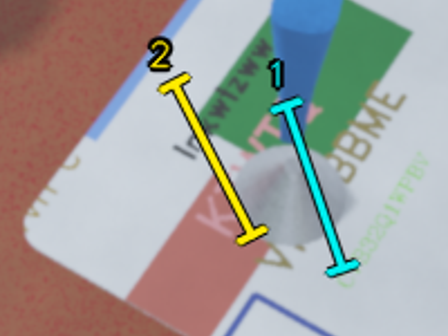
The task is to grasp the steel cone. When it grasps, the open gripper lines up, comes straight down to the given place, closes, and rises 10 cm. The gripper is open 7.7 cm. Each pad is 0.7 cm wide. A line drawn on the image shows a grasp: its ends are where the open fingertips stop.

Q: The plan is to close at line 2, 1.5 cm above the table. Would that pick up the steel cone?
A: No
